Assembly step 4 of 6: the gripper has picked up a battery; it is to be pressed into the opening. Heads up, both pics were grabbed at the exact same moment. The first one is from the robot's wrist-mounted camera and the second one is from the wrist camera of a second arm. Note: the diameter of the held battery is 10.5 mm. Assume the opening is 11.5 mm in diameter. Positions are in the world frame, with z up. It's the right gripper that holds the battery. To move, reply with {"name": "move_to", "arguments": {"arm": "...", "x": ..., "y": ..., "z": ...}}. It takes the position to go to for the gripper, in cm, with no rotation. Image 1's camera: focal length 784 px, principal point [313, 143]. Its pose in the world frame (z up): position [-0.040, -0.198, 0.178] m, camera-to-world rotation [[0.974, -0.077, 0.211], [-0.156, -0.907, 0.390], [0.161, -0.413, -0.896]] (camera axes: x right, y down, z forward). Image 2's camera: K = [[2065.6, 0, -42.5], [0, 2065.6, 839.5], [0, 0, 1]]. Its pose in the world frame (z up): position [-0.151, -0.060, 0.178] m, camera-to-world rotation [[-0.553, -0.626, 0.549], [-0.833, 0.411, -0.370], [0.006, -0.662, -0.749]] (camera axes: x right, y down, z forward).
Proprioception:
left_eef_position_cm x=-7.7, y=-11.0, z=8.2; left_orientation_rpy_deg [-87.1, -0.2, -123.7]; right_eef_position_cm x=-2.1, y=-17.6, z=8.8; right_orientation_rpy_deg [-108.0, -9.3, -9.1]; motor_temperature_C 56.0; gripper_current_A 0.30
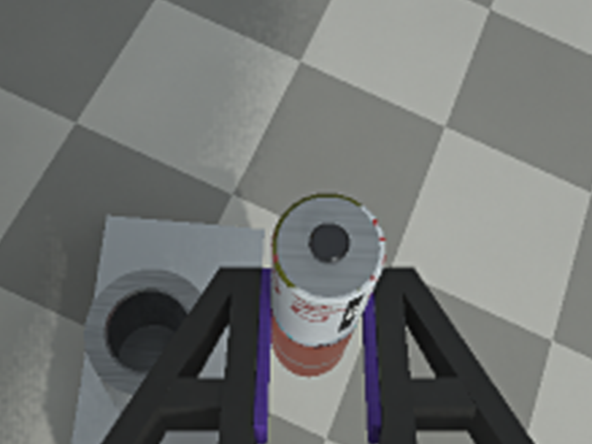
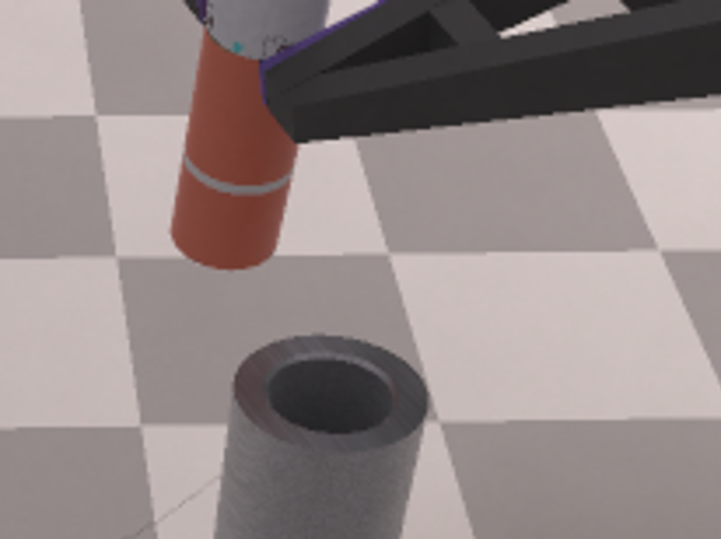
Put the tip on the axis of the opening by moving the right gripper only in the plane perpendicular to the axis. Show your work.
Now at x=-2.1, y=-17.6, z=8.8
Move by x=-2.2, y=0.5, z=0.0
x: -2.1 - 2.2 = -4.3
y: -17.6 + 0.5 = -17.1
z: 8.8 + 0.0 = 8.8
=> {"name": "move_to", "arguments": {"arm": "right", "x": -4.3, "y": -17.1, "z": 8.8}}

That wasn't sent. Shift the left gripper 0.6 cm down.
{"name": "move_to", "arguments": {"arm": "left", "x": -7.7, "y": -11.0, "z": 7.6}}

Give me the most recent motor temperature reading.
56.0 C
